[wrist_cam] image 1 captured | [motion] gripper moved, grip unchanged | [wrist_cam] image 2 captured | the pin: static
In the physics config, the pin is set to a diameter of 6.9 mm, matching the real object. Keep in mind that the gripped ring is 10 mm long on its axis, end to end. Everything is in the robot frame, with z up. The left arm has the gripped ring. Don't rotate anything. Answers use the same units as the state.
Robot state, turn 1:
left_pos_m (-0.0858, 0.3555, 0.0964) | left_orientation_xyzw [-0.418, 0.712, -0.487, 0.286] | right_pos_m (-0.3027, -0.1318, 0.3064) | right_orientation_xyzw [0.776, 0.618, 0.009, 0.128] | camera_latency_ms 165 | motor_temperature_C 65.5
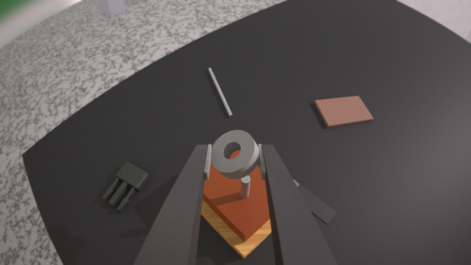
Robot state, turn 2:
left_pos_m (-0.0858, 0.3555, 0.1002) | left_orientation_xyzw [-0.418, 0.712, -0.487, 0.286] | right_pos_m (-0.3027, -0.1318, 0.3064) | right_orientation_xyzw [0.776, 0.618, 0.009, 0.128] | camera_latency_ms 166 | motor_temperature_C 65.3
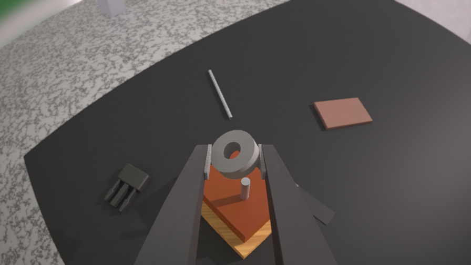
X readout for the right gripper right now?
-0.3027

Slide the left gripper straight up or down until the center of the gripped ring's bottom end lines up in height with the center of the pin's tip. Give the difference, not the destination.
(0.0000, 0.0000, -0.0329)

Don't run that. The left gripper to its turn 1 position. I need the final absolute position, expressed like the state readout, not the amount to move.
(-0.0858, 0.3555, 0.0964)

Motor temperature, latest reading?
65.3 C

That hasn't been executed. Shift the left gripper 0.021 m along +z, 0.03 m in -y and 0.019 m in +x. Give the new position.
(-0.0668, 0.3255, 0.1212)
